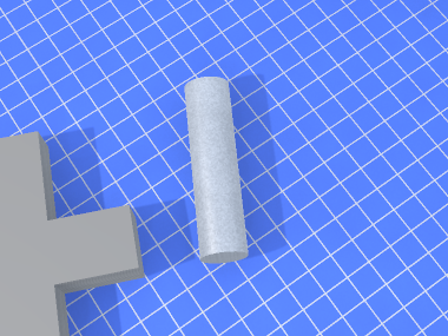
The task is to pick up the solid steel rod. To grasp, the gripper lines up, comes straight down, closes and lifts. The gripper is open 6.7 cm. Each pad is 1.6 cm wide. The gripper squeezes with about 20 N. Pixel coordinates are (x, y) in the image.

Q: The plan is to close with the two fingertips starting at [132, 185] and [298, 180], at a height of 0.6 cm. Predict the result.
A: It's held firmly, and lifts cleanly.
